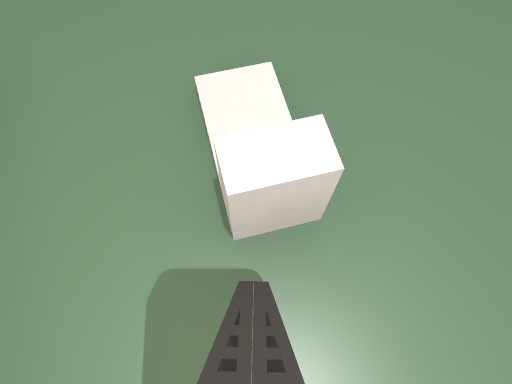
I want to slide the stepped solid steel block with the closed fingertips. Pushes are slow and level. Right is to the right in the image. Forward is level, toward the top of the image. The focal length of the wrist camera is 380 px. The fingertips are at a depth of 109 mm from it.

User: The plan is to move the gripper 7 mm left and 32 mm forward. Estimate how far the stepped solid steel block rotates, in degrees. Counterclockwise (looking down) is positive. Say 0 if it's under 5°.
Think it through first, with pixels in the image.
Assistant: The push goes from [253, 290] to [232, 188].
In the image, it goes mostly up.
The center of mass is at [263, 158]. Projected to the push's height, it's at [264, 129].
The push's line passes left of the center of mass.
Pushing up, left of the center of mass, turns it clockwise.
Answer: -8

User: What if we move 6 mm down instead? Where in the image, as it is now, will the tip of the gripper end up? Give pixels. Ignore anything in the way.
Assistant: [253, 293]

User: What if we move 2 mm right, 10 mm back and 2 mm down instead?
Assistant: [261, 329]

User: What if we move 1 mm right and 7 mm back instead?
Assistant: [258, 315]
